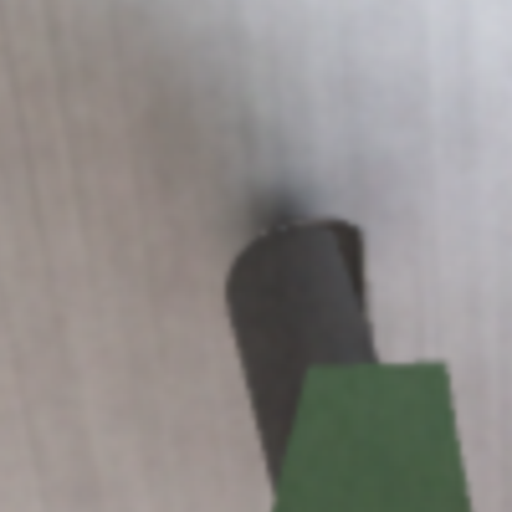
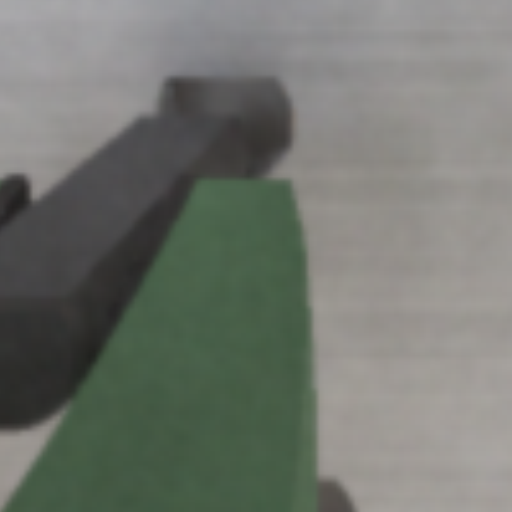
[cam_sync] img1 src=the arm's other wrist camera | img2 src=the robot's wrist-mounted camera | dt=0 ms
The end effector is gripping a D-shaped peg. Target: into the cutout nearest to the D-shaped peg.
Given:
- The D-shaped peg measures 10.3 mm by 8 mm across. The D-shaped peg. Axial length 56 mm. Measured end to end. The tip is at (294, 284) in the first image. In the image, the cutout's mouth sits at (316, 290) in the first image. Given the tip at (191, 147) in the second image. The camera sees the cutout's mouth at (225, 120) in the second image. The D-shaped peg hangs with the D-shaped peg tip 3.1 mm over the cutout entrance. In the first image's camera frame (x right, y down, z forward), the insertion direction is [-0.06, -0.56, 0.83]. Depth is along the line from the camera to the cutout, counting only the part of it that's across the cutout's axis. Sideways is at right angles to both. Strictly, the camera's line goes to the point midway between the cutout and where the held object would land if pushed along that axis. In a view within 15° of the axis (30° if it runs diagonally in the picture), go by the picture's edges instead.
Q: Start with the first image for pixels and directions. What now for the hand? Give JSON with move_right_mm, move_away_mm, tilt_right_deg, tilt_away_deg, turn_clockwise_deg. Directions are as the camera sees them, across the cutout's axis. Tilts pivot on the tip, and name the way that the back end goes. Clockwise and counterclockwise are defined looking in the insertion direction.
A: {"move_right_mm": 1.5, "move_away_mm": 2.4, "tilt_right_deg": -8, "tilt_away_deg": -1, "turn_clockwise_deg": 0}
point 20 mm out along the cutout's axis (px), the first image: (327, 447)
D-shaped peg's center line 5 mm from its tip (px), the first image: (306, 320)
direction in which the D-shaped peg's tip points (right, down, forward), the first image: [-0.19, -0.56, 0.81]
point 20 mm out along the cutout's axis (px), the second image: (176, 201)
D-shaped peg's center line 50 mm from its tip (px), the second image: (25, 316)
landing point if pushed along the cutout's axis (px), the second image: (198, 136)
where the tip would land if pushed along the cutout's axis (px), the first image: (293, 263)
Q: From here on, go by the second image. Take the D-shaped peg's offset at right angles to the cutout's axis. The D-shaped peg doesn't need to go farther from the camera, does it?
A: No, it doesn't.
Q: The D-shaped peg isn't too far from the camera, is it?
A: Yes, it is.
